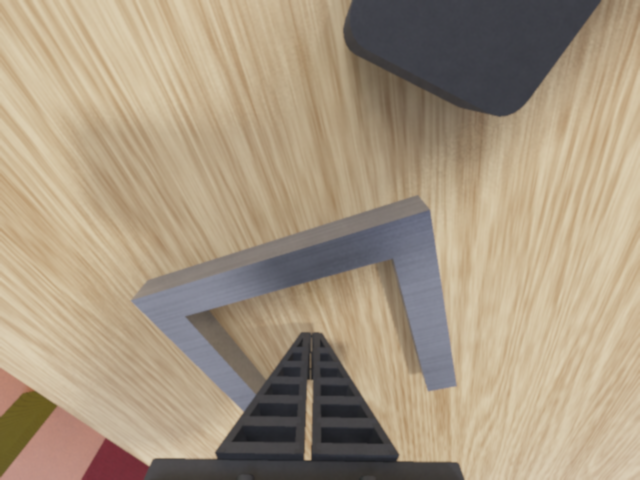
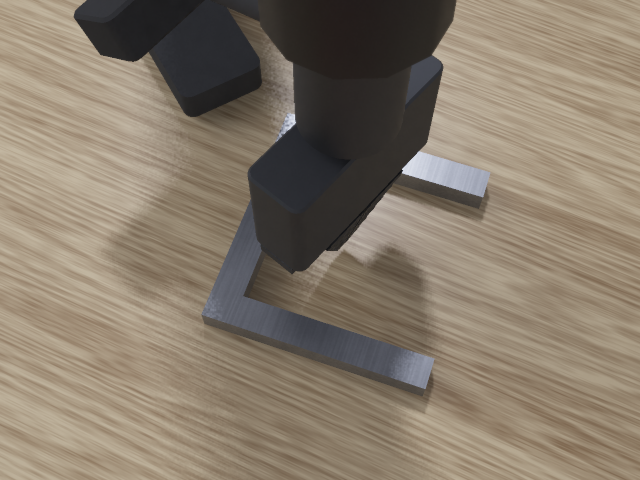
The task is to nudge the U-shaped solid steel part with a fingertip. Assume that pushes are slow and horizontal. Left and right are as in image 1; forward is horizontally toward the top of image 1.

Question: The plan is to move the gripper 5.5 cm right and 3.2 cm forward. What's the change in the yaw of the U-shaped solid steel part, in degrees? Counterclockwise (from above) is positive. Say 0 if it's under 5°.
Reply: 0

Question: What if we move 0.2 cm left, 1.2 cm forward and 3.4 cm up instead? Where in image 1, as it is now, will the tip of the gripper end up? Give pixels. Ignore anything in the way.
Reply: (301, 393)

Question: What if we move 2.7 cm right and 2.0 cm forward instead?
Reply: (372, 305)
